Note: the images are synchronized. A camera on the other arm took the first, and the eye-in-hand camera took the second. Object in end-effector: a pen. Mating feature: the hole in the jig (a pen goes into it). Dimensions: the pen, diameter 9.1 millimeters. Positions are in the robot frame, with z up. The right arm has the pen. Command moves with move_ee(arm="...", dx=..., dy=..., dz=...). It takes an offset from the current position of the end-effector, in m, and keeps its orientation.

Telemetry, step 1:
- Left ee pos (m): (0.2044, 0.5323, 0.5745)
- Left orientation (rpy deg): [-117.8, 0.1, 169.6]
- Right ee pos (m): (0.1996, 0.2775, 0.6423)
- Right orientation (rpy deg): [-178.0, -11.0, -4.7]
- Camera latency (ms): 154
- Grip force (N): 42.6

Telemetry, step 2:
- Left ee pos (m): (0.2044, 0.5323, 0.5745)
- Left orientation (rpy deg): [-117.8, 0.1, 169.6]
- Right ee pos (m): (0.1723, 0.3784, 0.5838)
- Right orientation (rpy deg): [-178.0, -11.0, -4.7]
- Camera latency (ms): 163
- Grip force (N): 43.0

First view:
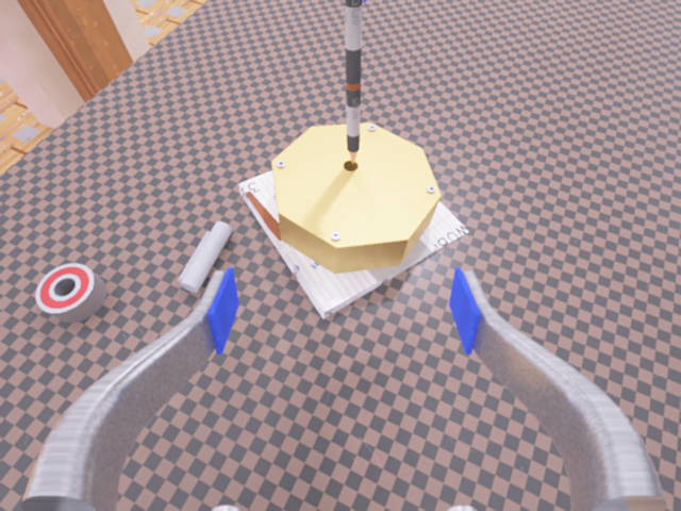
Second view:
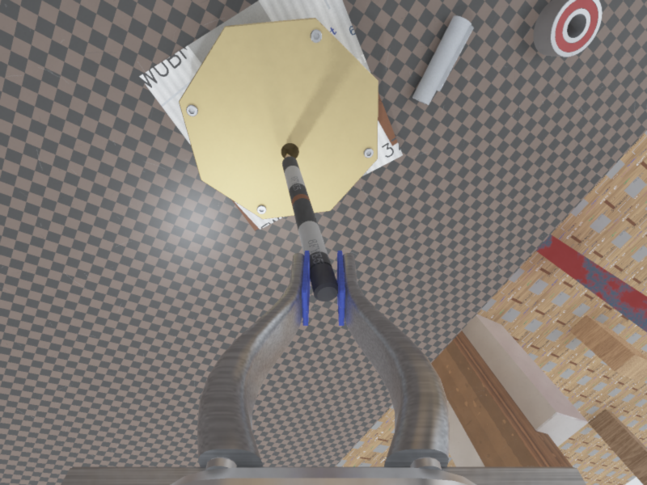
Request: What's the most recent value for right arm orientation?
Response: [-178.0, -11.0, -4.7]
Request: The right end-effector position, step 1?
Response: (0.1996, 0.2775, 0.6423)
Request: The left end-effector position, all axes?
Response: (0.2044, 0.5323, 0.5745)
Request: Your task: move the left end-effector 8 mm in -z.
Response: move_ee(arm="left", dx=0.0000, dy=0.0000, dz=-0.0080)
